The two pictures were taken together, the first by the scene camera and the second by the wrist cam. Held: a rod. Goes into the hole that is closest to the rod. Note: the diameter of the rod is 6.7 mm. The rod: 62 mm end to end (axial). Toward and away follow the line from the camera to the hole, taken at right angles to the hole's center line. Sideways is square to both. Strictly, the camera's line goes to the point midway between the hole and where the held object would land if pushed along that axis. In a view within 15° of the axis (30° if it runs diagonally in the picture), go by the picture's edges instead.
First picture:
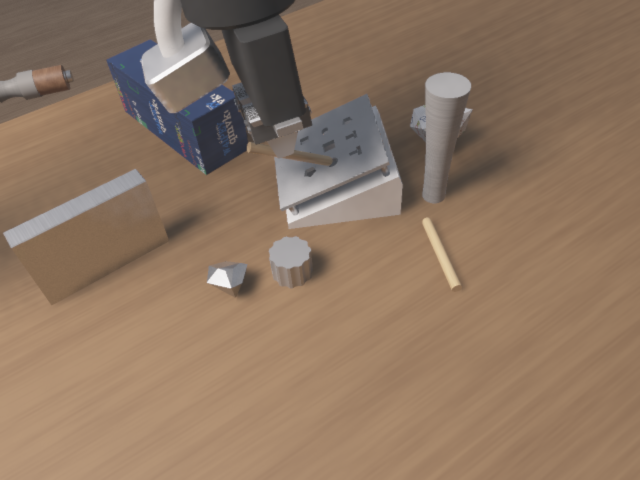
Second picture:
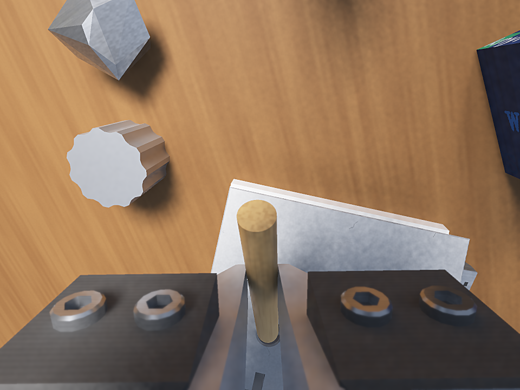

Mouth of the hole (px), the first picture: (332,162)
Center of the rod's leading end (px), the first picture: (331,161)
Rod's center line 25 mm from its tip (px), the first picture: (299,156)
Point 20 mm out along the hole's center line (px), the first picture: (320,142)
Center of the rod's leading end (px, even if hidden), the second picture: (268,334)
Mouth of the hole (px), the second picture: (269,333)
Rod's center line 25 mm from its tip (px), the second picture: (265,303)
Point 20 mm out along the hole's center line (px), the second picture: (269,366)
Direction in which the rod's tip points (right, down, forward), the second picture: [0.05, 0.66, 0.75]
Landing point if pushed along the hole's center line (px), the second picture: (268,332)
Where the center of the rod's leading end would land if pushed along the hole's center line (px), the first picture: (332,162)
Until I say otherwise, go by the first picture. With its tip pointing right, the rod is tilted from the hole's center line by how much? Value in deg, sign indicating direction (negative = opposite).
40
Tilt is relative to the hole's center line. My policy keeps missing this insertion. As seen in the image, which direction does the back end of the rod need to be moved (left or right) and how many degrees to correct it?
Right, 40 degrees
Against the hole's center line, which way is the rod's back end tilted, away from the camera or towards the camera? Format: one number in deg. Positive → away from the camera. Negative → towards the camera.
-2
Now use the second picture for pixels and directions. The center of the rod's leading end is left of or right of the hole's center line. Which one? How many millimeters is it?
0.3 mm left
